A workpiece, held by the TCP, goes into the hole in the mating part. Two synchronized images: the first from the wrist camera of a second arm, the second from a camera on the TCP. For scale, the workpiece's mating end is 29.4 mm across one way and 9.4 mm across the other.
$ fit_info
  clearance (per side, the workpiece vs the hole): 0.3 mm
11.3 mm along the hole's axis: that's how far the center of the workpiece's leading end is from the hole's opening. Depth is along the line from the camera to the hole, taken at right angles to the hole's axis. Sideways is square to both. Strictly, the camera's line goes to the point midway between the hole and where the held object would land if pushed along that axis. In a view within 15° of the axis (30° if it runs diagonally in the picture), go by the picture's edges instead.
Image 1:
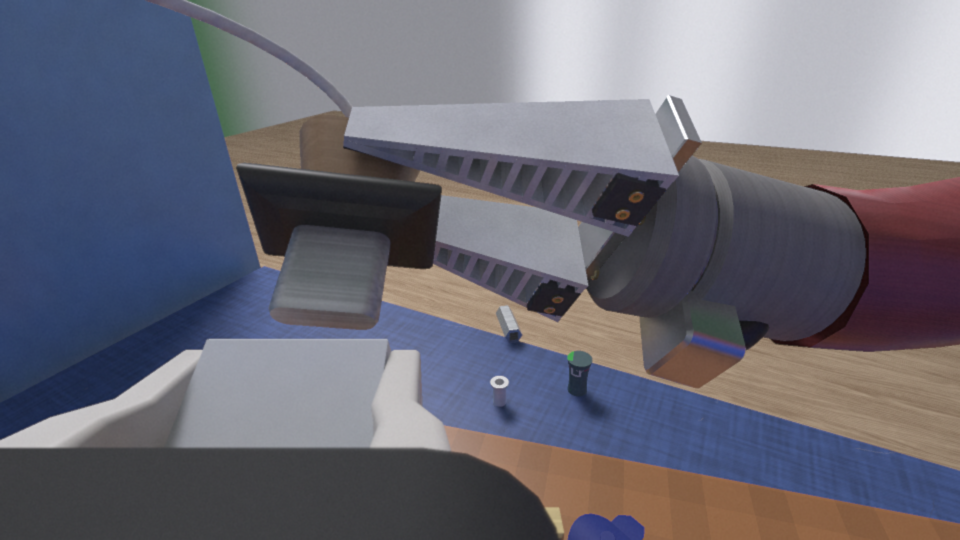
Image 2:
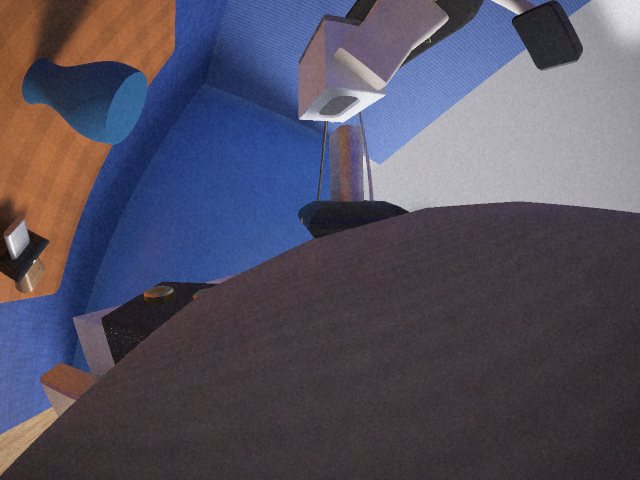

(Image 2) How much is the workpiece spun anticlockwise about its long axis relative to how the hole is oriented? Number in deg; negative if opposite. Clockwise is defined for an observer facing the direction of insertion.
9

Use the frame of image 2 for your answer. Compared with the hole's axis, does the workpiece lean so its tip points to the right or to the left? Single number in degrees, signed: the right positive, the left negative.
-1

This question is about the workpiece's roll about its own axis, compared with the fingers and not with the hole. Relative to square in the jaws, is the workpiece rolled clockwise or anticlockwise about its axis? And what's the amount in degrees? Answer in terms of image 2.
Clockwise, 8°
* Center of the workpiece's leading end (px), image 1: (323, 319)
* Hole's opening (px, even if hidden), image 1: (311, 360)
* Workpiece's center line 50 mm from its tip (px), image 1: (353, 191)
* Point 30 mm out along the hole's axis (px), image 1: (333, 270)
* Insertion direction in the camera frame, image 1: [0.00, 0.79, -0.61]
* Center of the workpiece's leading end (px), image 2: (343, 132)
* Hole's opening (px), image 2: (336, 108)
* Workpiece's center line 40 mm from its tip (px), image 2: (346, 226)
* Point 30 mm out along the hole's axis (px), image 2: (338, 176)
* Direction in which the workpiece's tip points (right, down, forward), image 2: [-0.02, -0.99, -0.16]
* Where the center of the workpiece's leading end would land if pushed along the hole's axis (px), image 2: (343, 107)
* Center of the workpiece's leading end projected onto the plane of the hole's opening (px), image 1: (314, 356)

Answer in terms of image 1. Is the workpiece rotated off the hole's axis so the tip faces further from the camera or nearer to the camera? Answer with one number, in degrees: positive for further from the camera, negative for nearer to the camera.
1
